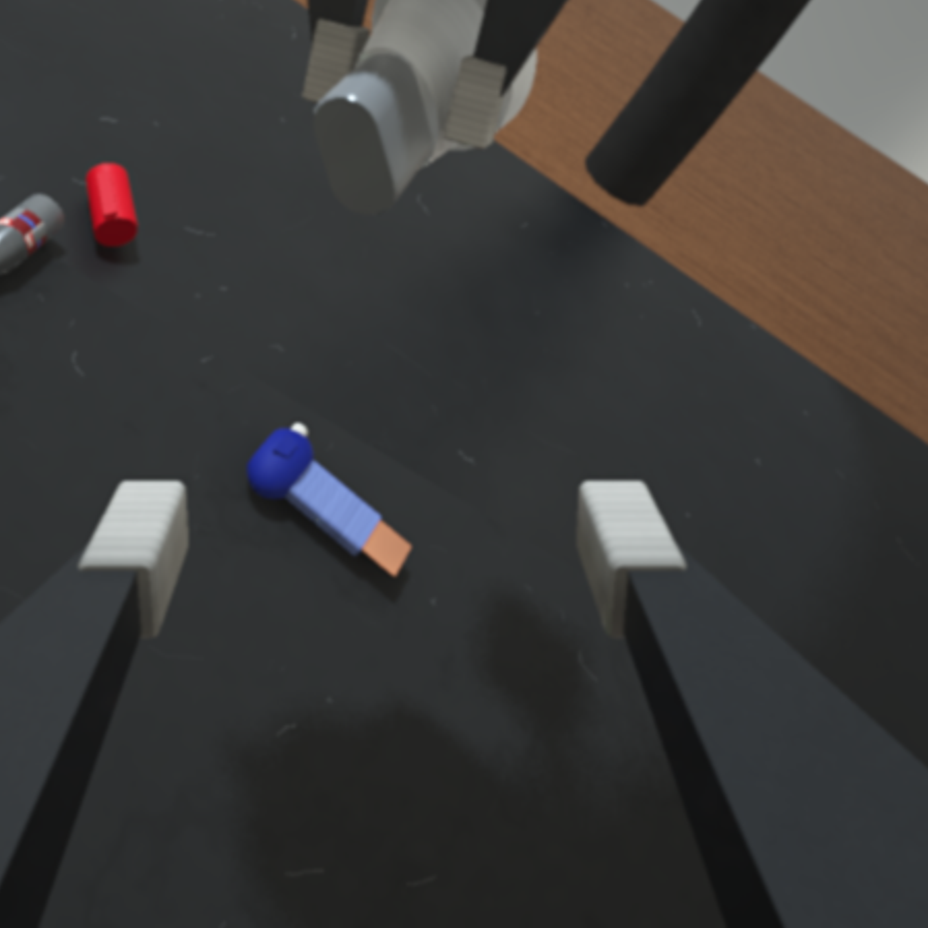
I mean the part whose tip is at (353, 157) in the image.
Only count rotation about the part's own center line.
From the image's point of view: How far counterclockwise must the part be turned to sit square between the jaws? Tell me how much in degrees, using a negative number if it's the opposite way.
-24

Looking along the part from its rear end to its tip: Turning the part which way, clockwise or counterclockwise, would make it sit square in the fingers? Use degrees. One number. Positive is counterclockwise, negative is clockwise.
24

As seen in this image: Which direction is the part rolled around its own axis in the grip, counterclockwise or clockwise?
counterclockwise

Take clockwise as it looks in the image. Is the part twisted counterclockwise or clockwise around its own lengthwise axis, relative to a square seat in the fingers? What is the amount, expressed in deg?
counterclockwise, 24°
